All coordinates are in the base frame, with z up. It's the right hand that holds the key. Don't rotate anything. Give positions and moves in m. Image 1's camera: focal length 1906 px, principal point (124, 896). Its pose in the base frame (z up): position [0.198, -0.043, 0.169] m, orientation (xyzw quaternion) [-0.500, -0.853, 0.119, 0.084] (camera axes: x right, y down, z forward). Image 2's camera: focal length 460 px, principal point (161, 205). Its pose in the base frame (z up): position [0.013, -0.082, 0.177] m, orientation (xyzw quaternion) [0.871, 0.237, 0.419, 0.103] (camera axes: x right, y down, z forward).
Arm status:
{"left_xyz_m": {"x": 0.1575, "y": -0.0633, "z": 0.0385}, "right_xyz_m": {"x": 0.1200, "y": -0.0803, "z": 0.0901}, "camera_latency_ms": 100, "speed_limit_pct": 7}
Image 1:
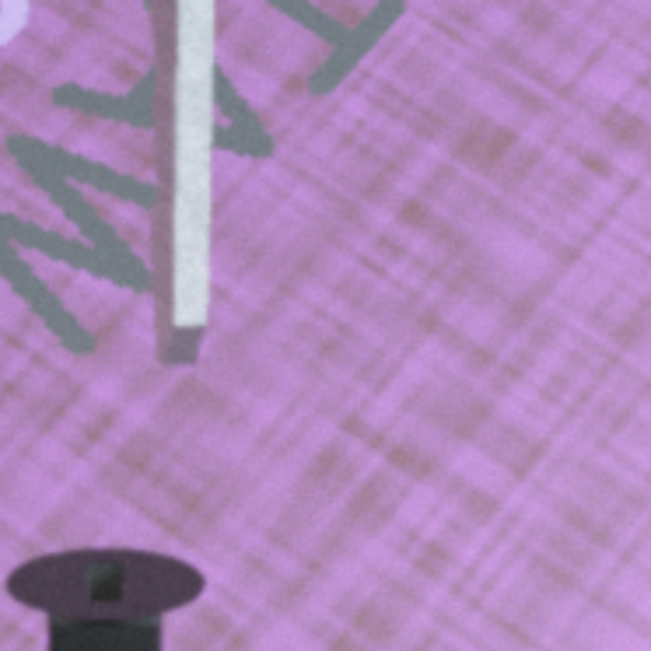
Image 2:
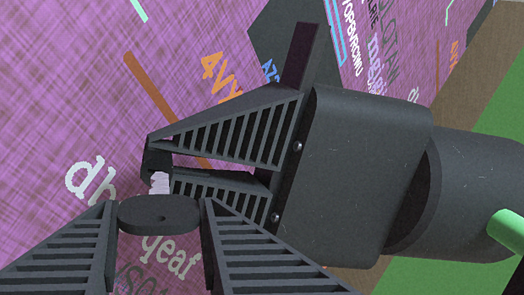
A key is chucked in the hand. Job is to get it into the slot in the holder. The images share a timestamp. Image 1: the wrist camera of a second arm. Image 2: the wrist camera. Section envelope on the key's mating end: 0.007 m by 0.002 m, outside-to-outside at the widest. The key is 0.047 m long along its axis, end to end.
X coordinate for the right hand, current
0.1200 m
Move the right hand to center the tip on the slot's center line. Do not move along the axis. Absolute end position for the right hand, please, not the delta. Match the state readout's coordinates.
{"x": 0.1221, "y": -0.0841, "z": 0.0900}
